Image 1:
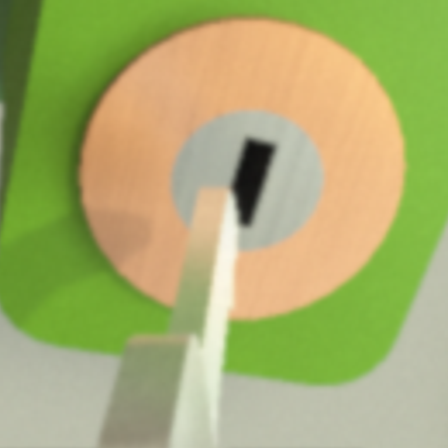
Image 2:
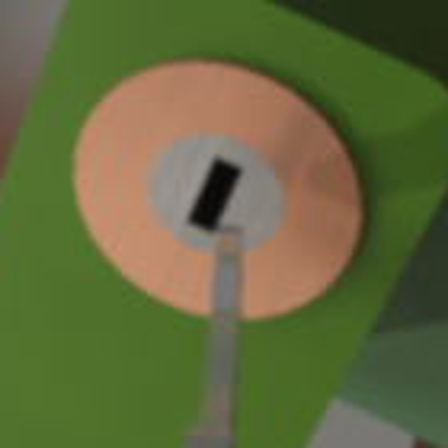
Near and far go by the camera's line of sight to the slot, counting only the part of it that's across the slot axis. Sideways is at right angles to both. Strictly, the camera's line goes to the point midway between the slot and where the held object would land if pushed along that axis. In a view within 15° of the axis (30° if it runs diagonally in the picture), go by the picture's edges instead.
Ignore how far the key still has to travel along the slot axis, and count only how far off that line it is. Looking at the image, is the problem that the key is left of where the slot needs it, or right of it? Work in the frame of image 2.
It's right of it.
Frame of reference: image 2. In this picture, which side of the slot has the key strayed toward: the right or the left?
It has strayed toward the right.
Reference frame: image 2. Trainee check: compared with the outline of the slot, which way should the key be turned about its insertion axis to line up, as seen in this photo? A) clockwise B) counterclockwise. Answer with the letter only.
A
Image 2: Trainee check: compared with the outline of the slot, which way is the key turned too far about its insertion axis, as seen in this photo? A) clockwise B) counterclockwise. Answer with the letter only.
B
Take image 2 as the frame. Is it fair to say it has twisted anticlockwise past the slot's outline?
Yes
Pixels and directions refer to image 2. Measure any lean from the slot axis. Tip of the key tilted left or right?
Left
